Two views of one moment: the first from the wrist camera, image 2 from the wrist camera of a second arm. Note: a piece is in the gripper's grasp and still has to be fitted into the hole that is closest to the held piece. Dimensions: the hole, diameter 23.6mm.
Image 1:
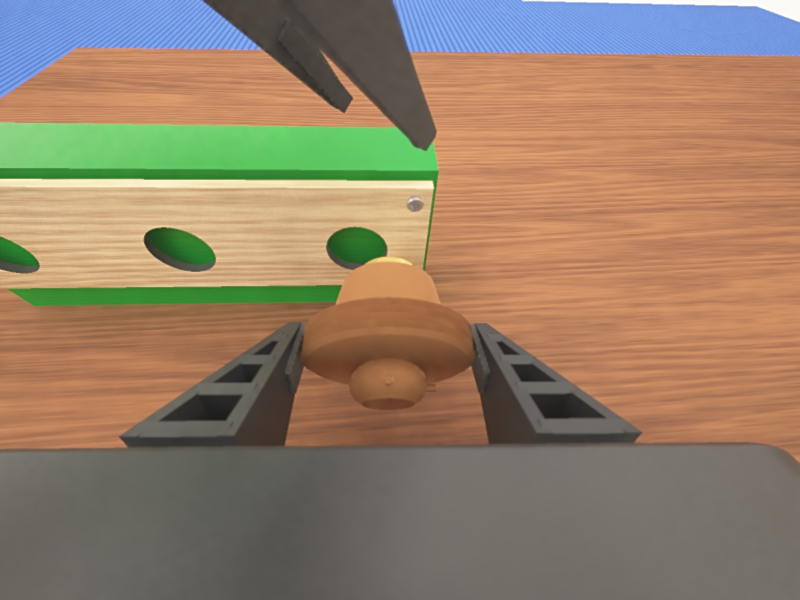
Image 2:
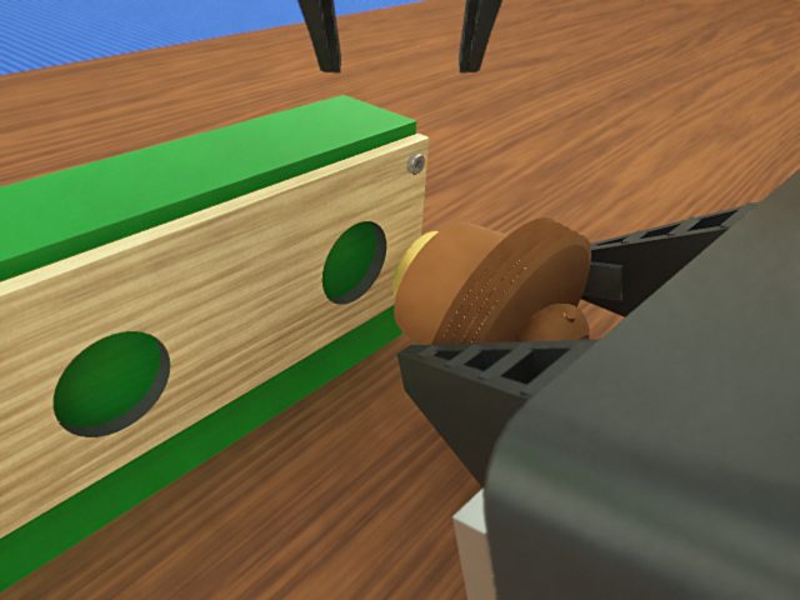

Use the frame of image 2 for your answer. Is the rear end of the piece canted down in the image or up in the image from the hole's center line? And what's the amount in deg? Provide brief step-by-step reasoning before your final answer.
Tip at (419, 266)
30 mm back along its center line: (511, 326)
If it were straight, that would be at (515, 315)
The difference has a component of 11.1 px down in the image
At about 4.19 px/mm, that's 11.1 / 4.19 = 2.6 mm
Its rear end leans asin(2.6 / 30) = 5° that way, so its tip points up in the image
So: 5 degrees down

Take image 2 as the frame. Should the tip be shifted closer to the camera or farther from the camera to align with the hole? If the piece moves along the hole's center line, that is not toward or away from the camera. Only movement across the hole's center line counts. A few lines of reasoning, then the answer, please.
Image 2: tip at (419, 266), hole at (355, 263)
Image 1: tip at (388, 274), hole at (357, 250)
Let g be the gap along the axis, d the offset away from image 2's camera, and s the offset downward in image 2
s ≈ -7.2 mm
In image 2 it looks 15.0 mm out along the axis: 0.8 g + 0.6 d + 0.02 s = 15.0
In image 1 it looks 11.9 mm across the axis (right is positive): 0.84 d - 0.55 s = 11.9
Solving: g = 11.8 mm, d = 9.5 mm
So: closer

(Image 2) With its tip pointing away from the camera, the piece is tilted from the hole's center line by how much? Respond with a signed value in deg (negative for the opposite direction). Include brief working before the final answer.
Tip at (419, 266)
30 mm back along its center line: (511, 326)
If it were straight, that would be at (515, 315)
The difference has a component of 2.3 px farther from the camera
At about 1.6 px/mm, that's 2.3 / 1.6 = 1.4 mm
Its rear end leans asin(1.4 / 30) = 3° that way, so its tip points closer to the camera
So: -3

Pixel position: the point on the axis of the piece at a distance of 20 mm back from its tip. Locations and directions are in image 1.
(388, 323)

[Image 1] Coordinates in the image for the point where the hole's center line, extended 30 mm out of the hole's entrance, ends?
(353, 315)

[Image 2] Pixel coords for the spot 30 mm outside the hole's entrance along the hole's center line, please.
(445, 313)

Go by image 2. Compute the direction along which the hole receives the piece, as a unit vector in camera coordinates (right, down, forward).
[-0.74, -0.42, 0.53]

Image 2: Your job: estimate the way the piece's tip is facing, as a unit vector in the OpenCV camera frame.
[-0.72, -0.50, 0.48]

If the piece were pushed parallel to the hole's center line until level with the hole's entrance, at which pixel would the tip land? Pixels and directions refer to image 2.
(387, 249)

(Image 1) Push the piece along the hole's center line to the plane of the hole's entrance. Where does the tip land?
(388, 251)

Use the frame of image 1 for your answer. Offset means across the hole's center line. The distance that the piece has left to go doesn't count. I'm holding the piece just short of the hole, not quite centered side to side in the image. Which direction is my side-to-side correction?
Leftward.
